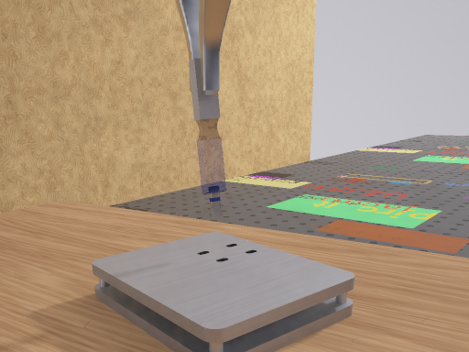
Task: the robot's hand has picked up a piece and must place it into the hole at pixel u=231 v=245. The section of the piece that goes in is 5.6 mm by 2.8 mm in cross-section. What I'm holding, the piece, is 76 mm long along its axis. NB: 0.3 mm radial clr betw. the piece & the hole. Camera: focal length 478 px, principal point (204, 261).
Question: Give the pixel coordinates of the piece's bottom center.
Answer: (216, 217)
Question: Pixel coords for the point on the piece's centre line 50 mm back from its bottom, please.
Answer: (206, 116)
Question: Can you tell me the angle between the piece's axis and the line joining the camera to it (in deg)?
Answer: 81.5 deg
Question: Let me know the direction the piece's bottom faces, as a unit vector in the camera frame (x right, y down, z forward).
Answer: [0.10, 0.97, 0.23]
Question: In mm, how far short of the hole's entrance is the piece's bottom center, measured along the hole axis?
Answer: 17.9 mm
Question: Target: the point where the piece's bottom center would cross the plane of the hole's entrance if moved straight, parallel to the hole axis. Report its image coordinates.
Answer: (217, 250)
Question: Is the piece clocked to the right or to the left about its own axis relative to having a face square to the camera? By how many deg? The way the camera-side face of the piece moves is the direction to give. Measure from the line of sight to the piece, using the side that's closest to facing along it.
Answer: Can't tell exactly from this view: somewhere between 2.0 deg left and 42.0 deg right. A closer look or another angle would help.
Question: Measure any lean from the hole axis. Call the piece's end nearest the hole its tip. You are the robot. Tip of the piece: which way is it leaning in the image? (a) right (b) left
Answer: a
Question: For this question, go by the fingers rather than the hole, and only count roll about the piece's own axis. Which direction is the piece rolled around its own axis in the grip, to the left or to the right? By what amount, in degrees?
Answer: Unclear from this view: somewhere between 9.0 deg left and 34.0 deg right. A closer look or another angle would help.
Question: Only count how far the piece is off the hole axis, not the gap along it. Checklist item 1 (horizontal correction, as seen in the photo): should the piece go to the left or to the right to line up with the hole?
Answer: Right
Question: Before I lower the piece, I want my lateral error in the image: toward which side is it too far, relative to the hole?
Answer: The left.
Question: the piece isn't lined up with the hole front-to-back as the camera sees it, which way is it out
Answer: forward, toward the camera
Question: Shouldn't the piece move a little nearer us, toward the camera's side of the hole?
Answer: No
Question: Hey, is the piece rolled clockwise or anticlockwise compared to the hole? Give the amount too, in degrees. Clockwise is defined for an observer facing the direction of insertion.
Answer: Can't tell exactly from this view: probably between 32.0 deg clockwise and 11.0 deg anticlockwise. I'd look again from closer, or from another side.
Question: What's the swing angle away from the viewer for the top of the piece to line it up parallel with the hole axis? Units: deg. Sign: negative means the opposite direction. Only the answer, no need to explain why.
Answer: -5.2
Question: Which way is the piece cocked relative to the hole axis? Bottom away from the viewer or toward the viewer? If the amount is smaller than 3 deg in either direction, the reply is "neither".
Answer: toward
